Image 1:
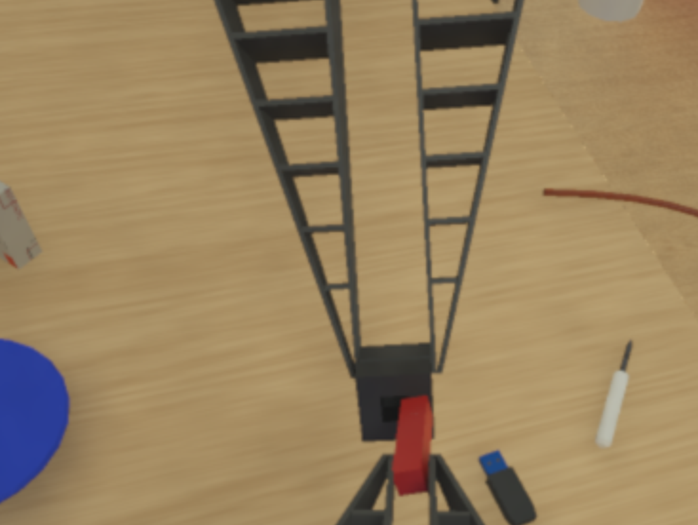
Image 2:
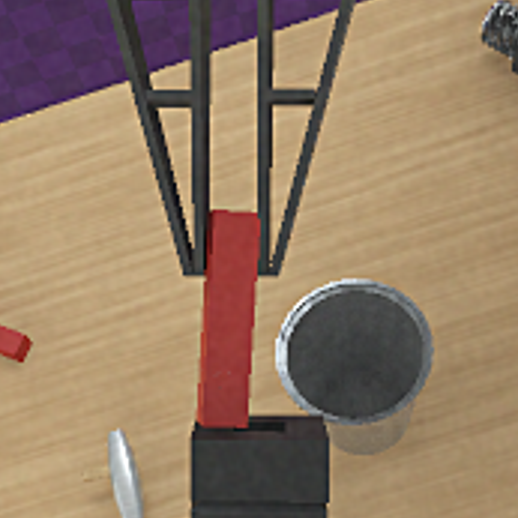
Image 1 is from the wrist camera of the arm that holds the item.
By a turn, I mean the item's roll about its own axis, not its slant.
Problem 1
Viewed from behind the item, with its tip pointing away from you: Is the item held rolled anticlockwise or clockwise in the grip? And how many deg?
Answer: anticlockwise, 14°
